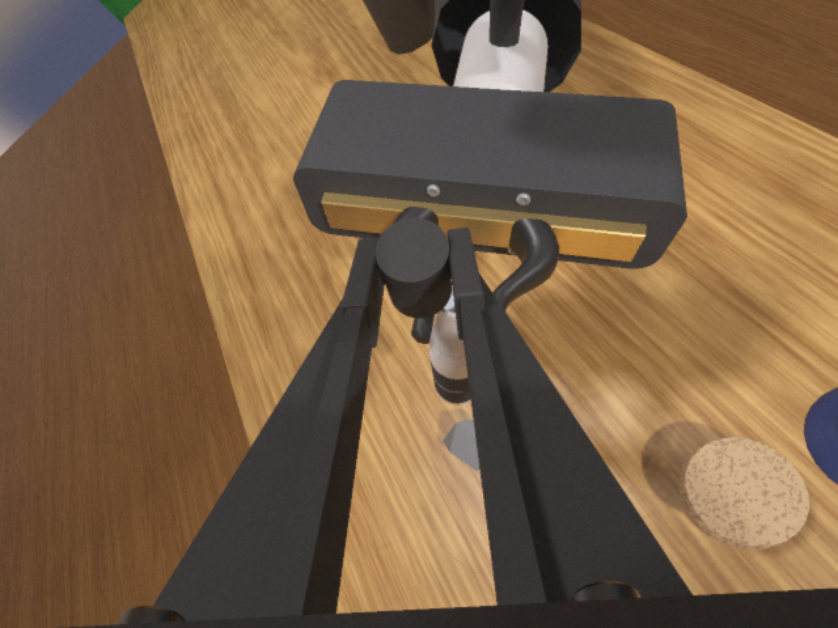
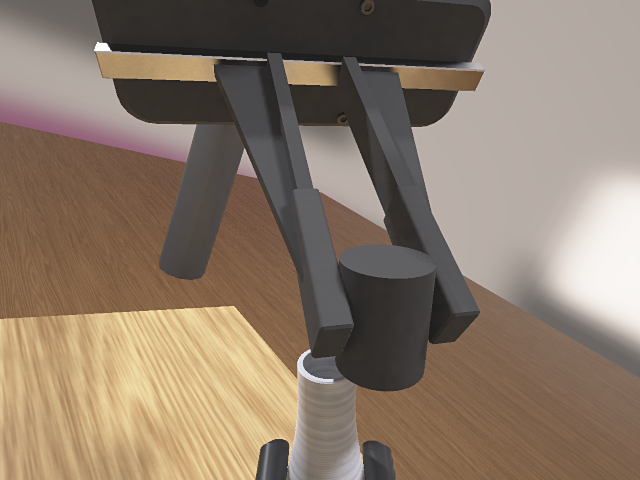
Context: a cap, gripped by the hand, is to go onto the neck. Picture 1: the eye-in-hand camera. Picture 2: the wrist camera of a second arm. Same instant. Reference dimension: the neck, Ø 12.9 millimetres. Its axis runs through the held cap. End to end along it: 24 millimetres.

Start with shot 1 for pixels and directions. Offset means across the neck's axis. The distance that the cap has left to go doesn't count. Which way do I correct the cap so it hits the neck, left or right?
right
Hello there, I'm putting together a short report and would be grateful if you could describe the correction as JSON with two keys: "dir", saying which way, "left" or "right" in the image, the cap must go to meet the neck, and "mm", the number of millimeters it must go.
{"dir": "right", "mm": 11}
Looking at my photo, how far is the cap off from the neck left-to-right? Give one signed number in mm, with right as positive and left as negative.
-11 mm
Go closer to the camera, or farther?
Closer.
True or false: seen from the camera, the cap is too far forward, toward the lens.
False
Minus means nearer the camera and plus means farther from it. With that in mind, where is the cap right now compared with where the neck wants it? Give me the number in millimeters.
+3 mm
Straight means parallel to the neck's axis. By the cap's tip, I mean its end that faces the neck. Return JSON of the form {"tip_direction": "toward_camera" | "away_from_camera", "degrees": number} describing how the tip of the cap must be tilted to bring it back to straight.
{"tip_direction": "toward_camera", "degrees": 1.5}
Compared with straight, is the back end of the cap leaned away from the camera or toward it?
Toward the camera
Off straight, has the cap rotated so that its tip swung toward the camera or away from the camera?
Away from the camera
